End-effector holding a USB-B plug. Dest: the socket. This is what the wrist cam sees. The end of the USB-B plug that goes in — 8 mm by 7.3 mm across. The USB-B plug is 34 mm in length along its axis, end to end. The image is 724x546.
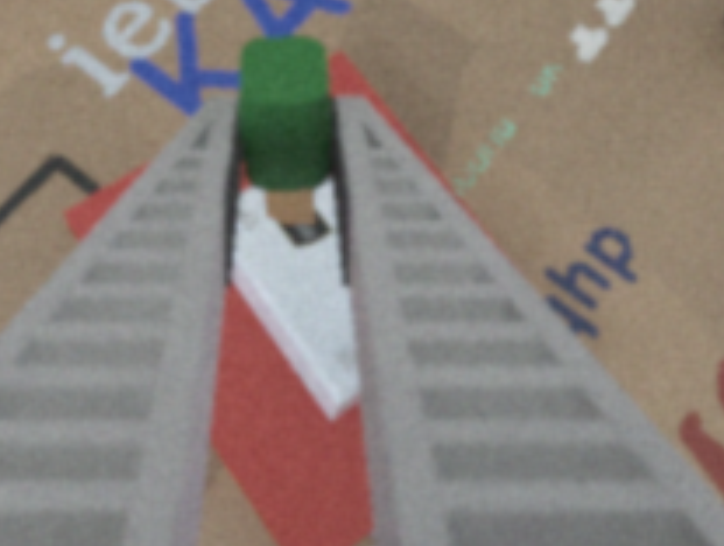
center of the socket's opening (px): (302, 224)
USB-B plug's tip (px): (290, 201)
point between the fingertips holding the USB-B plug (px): (286, 131)
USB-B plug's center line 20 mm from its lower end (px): (286, 128)
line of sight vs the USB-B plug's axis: 30 deg
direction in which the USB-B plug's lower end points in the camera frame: [0.03, 0.55, 0.83]
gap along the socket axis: 37 mm
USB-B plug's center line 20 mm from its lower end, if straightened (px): (301, 145)
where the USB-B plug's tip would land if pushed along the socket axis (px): (275, 278)
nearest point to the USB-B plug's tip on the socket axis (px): (322, 139)

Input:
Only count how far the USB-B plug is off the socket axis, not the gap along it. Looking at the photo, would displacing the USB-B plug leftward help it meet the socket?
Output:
No

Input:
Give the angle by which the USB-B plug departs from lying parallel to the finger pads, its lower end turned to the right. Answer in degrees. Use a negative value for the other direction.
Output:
2

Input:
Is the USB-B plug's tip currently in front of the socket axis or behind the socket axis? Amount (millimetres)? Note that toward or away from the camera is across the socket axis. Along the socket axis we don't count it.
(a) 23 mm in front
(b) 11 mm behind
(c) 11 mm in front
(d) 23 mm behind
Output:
c

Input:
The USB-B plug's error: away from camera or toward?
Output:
Toward the camera.

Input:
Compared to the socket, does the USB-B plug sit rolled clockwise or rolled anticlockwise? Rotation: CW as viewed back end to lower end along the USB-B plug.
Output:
clockwise

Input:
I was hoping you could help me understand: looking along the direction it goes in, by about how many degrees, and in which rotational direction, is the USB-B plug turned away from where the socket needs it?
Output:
35° clockwise

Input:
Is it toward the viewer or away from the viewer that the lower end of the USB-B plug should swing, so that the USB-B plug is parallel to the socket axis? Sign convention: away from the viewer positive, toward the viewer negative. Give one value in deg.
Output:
7

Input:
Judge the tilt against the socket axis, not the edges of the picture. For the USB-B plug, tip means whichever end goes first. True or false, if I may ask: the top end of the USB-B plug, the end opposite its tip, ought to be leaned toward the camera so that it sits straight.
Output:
True
